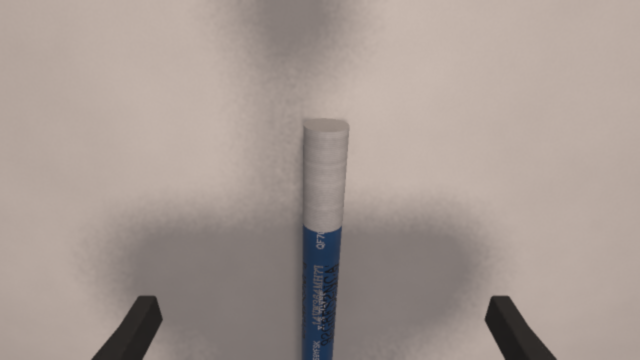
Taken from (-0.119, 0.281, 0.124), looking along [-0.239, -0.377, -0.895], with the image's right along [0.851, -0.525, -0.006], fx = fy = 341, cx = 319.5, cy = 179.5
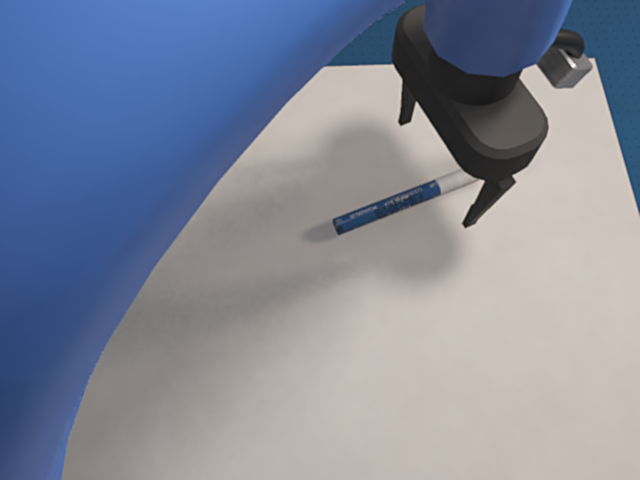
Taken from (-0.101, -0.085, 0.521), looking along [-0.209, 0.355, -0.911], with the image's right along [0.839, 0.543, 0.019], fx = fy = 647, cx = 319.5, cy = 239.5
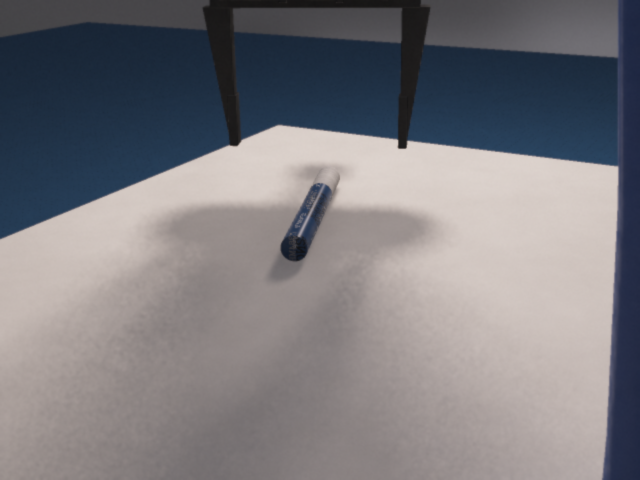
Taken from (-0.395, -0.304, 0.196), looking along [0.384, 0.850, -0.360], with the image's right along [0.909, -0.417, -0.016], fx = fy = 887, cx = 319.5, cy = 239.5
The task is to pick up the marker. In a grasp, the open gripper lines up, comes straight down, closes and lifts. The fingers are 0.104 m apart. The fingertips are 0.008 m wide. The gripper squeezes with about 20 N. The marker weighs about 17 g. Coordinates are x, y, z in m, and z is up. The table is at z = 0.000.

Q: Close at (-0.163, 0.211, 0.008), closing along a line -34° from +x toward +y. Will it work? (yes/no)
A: yes
